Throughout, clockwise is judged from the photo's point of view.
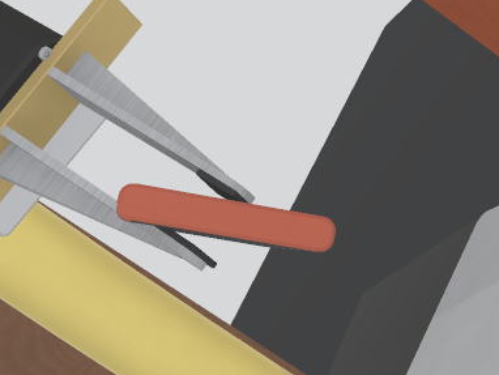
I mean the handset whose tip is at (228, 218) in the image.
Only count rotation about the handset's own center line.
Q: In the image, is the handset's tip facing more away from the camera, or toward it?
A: toward
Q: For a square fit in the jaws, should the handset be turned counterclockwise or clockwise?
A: clockwise
